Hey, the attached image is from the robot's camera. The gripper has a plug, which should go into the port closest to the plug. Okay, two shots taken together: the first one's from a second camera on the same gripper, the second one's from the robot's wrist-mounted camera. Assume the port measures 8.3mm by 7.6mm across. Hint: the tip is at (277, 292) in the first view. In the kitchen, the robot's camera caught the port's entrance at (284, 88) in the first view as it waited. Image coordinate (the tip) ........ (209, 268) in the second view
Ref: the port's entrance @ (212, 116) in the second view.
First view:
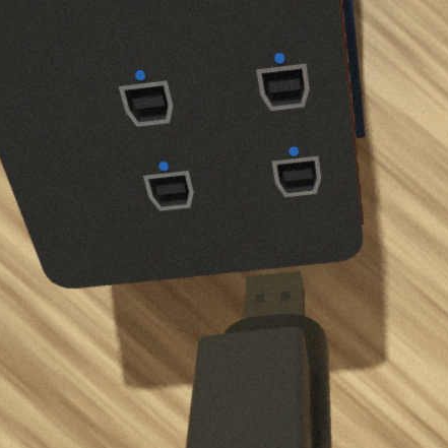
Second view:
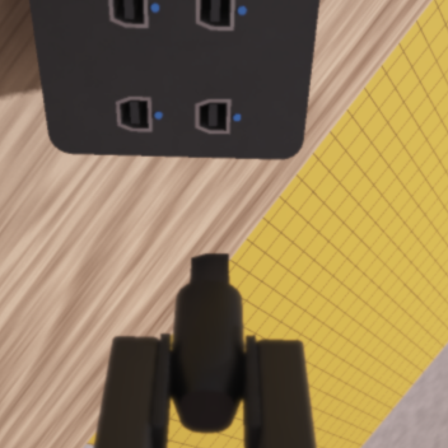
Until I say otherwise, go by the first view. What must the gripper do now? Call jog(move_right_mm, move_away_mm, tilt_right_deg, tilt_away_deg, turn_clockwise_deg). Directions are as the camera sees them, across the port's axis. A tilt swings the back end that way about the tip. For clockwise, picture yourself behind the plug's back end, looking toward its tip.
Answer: jog(0.0, 0.1, 0, 0, 0)

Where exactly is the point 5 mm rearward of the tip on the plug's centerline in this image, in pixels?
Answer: (276, 313)

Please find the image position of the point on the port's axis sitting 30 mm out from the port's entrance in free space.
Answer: (281, 163)

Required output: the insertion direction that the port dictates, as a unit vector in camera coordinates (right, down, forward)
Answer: [0.01, -0.63, 0.77]

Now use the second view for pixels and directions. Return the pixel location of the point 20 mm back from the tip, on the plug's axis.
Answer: (208, 339)

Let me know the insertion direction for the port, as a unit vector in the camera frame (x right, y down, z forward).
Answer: [0.00, -0.63, 0.78]

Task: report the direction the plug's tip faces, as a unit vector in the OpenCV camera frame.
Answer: [0.00, -0.62, 0.78]

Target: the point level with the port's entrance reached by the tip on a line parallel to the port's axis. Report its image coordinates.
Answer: (213, 116)

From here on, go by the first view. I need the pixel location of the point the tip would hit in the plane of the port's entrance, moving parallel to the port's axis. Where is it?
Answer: (284, 87)
